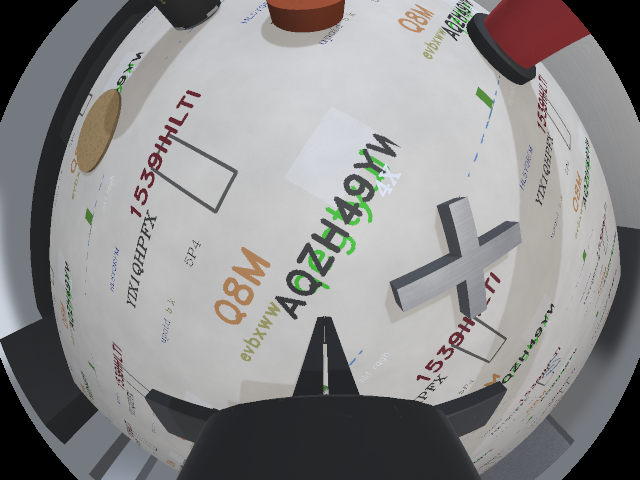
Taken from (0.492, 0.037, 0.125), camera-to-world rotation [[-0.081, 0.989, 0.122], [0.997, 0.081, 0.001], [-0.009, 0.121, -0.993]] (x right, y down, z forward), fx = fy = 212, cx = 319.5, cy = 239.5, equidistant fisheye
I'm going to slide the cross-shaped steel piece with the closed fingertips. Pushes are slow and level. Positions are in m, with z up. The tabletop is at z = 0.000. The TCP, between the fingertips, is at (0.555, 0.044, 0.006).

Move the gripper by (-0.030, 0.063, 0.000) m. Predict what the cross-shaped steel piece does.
It slides along with almost no turn.

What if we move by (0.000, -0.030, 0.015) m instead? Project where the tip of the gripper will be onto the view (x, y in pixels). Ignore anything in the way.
(270, 325)

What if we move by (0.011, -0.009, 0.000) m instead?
(309, 332)

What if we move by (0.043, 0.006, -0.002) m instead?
(327, 368)
